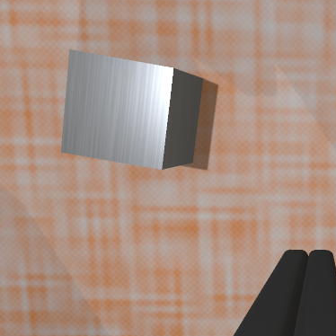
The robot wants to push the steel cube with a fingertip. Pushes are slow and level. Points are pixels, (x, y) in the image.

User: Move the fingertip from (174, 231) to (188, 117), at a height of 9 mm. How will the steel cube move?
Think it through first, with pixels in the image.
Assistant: In the image, it goes mostly up.
The center of mass is at (138, 112). Projected to the push's height, it's at (147, 113).
The push's line passes right of the center of mass.
Pushing up, right of the center of mass, turns it counterclockwise.
Answer: It slides, and turns counterclockwise by about 45° (seen from above).
